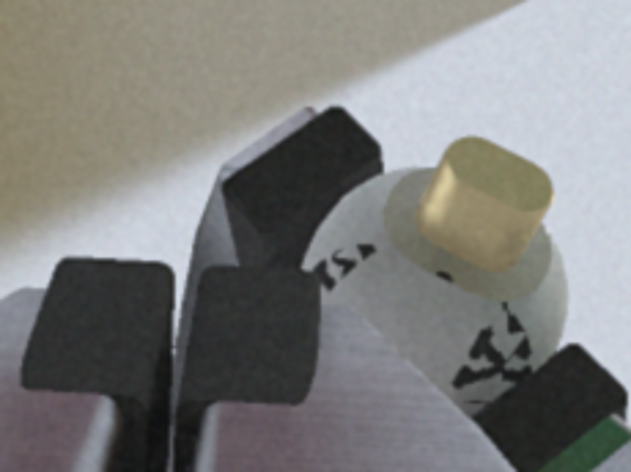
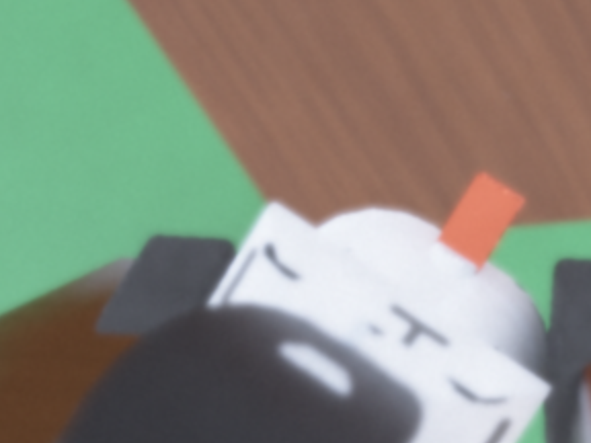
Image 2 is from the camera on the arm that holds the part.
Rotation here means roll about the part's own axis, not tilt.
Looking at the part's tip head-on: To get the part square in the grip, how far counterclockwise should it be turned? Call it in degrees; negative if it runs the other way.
-29
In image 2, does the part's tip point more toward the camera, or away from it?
away
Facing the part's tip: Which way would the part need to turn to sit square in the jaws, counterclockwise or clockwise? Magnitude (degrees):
clockwise, 29 degrees
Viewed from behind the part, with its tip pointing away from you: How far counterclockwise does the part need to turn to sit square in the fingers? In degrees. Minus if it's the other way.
29
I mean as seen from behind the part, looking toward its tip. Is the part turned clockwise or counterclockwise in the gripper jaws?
clockwise
